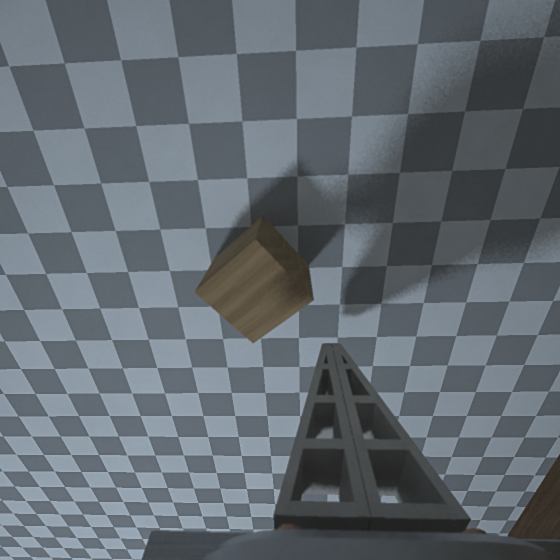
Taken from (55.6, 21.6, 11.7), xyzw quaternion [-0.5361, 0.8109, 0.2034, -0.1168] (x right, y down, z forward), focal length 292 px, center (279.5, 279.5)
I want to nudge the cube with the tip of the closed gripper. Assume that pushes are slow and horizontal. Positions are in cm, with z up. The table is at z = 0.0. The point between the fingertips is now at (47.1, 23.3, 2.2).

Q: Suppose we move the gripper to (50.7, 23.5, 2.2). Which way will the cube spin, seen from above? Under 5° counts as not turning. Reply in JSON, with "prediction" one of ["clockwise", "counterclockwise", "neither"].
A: {"prediction": "counterclockwise"}

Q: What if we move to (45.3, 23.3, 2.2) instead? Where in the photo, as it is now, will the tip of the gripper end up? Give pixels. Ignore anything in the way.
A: (343, 384)
